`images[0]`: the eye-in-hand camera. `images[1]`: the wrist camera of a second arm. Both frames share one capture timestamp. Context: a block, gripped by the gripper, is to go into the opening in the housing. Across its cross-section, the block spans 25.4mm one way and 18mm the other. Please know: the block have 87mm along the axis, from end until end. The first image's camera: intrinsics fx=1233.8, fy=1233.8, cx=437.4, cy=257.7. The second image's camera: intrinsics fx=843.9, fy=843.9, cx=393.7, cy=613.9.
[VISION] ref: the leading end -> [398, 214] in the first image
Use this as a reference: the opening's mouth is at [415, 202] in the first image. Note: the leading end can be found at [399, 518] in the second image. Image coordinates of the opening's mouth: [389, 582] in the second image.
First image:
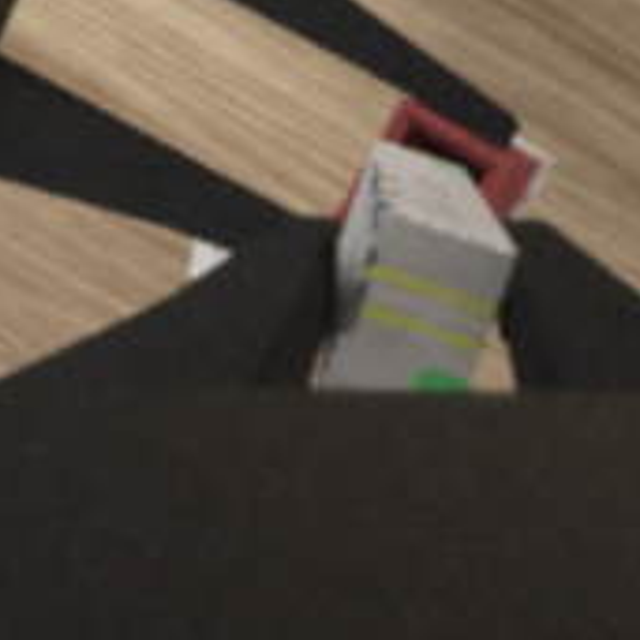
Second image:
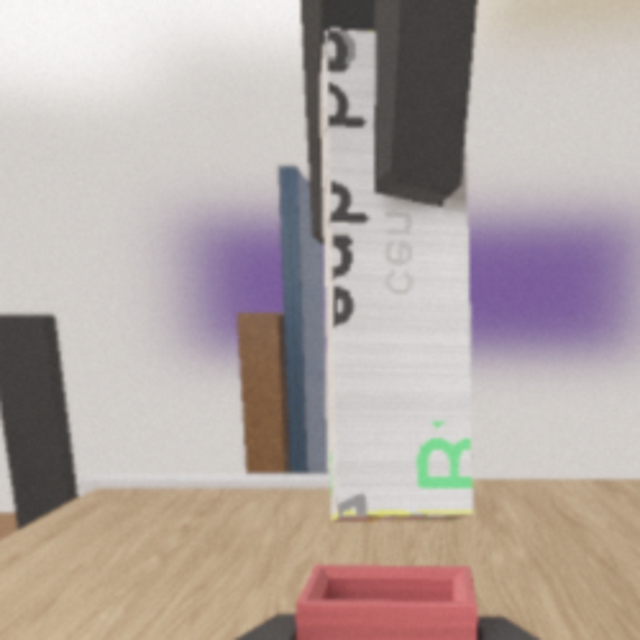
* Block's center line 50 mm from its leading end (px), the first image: [407, 265]
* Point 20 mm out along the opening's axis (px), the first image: [391, 205]
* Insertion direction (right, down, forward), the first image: [0.20, -0.08, 0.98]
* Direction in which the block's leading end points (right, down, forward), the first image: [-0.06, -0.19, 0.98]
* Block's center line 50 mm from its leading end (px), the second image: [393, 259]
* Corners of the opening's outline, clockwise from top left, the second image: [329, 568], [453, 570], [456, 598], [318, 596]
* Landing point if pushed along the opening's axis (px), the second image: [399, 582]
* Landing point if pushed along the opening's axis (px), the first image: [413, 211]

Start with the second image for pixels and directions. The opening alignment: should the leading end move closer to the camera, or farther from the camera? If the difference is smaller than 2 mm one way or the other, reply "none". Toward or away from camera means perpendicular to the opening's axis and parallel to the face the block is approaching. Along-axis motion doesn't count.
none

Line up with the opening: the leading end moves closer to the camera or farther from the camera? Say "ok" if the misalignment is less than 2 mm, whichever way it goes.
ok

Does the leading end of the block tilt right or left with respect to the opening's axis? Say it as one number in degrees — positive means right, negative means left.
1

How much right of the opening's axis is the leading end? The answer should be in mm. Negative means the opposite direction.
2

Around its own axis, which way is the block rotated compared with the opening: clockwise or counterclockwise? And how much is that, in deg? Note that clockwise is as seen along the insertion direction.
Counterclockwise, 11°

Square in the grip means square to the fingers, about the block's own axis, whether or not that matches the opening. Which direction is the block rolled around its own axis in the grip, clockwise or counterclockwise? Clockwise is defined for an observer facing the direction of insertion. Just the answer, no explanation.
Clockwise

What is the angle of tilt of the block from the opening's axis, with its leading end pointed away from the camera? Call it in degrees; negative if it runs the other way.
-16
